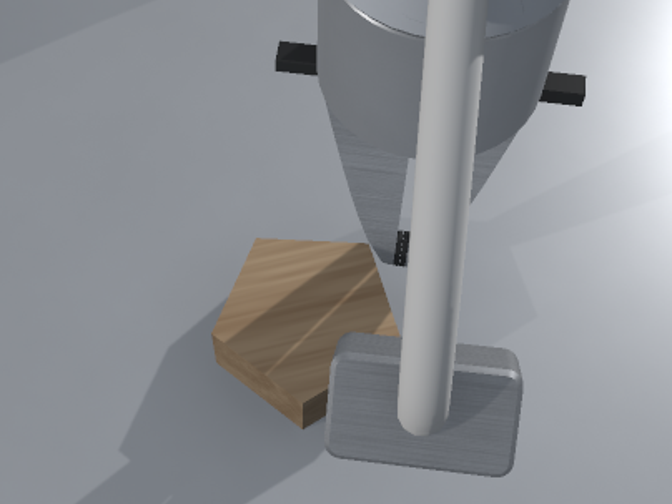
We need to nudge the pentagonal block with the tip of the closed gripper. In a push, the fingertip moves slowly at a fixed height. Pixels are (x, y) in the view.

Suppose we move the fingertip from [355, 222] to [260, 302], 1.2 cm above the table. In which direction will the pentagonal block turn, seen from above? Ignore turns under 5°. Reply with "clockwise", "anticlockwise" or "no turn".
anticlockwise
